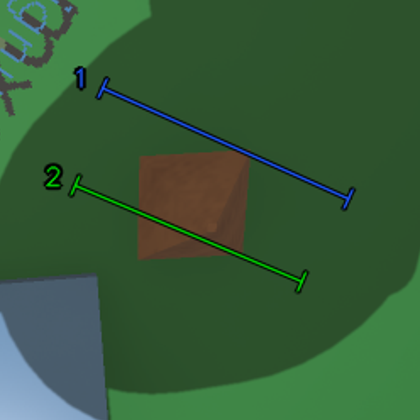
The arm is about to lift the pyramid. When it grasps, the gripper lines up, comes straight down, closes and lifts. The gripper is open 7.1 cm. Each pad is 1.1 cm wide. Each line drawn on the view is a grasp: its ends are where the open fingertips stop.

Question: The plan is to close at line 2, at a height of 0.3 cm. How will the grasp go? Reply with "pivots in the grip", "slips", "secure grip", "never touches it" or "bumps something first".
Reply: slips
